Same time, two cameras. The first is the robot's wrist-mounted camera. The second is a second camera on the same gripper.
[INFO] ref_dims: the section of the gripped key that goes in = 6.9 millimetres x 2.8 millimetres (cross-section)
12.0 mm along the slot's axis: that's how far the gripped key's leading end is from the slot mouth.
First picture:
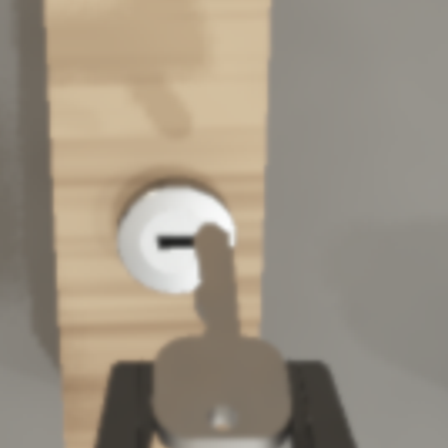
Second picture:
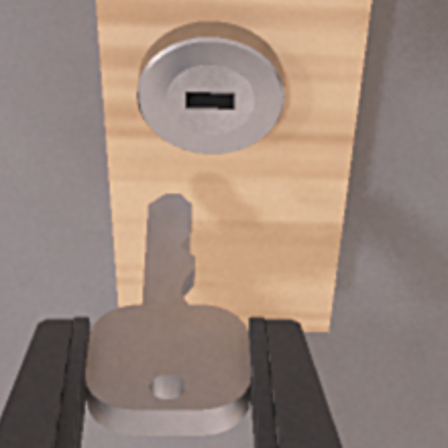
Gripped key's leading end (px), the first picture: (210, 227)
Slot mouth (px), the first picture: (176, 242)
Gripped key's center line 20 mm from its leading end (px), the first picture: (215, 312)
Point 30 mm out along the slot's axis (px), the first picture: (188, 337)
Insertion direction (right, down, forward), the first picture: [-0.05, -0.34, 0.94]
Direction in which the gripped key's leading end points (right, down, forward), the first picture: [0.00, -0.52, 0.85]
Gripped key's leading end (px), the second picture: (172, 201)
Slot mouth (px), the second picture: (210, 100)
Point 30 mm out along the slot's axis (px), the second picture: (202, 248)
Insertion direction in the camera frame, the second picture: [0.05, -0.68, 0.73]
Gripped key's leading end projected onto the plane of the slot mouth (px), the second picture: (177, 147)
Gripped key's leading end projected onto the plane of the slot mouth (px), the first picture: (203, 195)
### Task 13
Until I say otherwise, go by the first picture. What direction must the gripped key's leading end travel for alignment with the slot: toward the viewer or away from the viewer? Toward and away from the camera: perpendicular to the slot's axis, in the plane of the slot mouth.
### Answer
Away
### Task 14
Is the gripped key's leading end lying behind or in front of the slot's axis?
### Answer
In front
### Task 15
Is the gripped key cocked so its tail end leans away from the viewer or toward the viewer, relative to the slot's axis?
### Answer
Away
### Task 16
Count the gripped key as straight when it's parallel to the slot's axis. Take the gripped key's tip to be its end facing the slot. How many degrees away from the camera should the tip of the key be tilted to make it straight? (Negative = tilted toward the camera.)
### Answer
11°
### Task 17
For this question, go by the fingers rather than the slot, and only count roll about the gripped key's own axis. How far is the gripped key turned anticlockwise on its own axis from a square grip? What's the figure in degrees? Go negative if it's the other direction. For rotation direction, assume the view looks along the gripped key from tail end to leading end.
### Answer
0
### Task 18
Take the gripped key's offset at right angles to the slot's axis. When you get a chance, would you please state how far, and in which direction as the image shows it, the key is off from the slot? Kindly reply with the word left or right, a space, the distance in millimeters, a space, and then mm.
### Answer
right 6 mm
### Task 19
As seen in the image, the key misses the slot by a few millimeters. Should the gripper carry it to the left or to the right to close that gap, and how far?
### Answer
To the left, 6 mm
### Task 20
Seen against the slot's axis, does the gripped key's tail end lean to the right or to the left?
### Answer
Left
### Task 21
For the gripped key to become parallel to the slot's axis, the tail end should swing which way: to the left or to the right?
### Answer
Right
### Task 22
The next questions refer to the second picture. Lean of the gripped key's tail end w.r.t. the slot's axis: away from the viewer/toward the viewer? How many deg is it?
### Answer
12 degrees toward
